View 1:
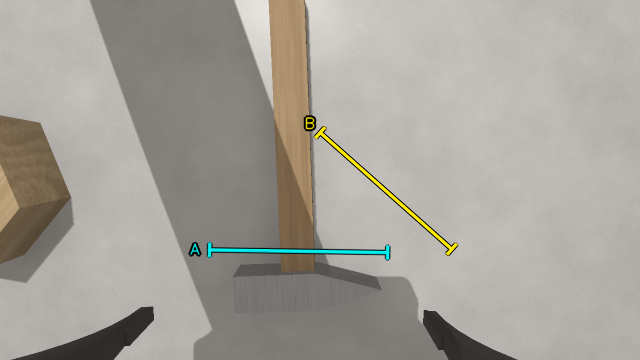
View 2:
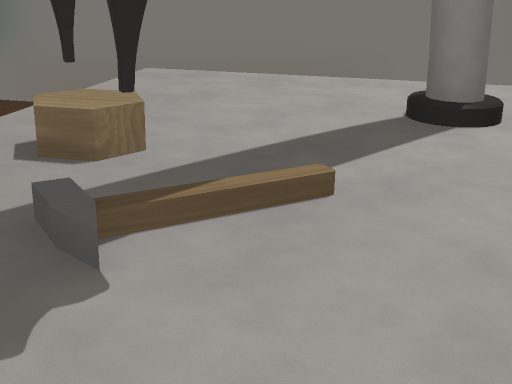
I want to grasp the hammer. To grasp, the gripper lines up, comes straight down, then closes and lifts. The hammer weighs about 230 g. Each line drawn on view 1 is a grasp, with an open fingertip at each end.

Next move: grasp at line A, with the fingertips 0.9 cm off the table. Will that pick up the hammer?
Yes.
